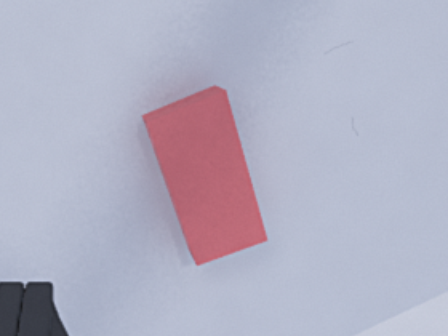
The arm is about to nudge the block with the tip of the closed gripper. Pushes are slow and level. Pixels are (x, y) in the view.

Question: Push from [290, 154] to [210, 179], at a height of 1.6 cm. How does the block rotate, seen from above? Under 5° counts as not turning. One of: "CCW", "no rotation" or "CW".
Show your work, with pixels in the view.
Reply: In the view, it goes mostly left.
The center of mass is at [205, 178].
The push's line passes through the center of mass.
Pushing left, through the center of mass, slides it with almost no turn.
Answer: no rotation
